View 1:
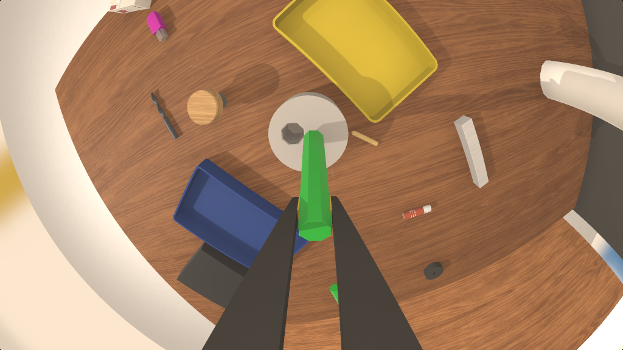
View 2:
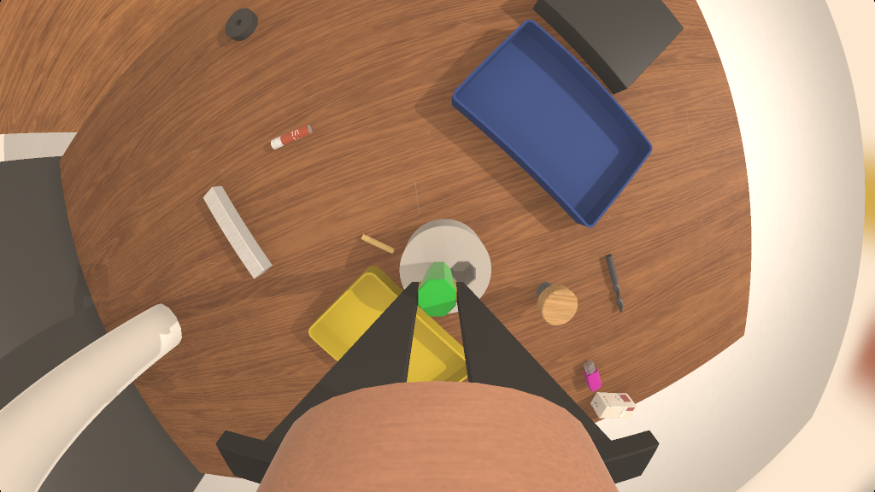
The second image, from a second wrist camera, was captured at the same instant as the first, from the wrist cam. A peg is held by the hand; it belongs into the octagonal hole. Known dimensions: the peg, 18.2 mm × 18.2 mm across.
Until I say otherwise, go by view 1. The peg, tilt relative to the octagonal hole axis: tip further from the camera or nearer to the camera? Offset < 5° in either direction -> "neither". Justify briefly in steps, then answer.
Tip at (313, 138)
50 mm back along its center line: (314, 169)
If it were straight, that would be at (312, 158)
The difference has a component of 11.3 px further from the camera
At about 1.24 px/mm, that's 11.3 / 1.24 = 9.1 mm
Its rear end leans asin(9.1 / 50) = 10° that way, so its tip points nearer to the camera
Final answer: nearer
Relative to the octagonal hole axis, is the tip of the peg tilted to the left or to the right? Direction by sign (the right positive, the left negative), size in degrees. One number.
-4
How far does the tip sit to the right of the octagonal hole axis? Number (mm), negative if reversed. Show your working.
Tip at (313, 138), octagonal hole at (293, 134)
Gap along the axis ≈ 6.9 mm
Pushed straight in, it lands at (313, 136)
Its miss has a component of 20.8 px to the right
Scale that way ≈ 1.03 px/mm
Offset = 20.8 / 1.03 = 20.2 mm
Final answer: 20.2
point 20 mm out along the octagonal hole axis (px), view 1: (290, 139)
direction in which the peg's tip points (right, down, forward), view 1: [0.00, -0.60, 0.80]
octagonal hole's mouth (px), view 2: (462, 273)
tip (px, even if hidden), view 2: (439, 272)
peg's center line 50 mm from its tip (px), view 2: (438, 281)
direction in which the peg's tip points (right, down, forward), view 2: [0.02, -0.03, 1.00]
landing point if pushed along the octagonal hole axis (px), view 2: (439, 270)
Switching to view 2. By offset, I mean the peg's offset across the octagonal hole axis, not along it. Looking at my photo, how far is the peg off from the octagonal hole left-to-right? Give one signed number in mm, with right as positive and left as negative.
-19.3 mm
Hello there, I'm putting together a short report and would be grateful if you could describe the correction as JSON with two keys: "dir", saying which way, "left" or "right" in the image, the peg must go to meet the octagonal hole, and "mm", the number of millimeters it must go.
{"dir": "right", "mm": 19.3}
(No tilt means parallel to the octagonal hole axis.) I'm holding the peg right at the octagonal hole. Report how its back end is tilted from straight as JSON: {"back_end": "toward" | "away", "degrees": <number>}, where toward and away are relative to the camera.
{"back_end": "toward", "degrees": 11}
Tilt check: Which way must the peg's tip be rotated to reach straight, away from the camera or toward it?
The tip must be rotated 11° toward the camera.
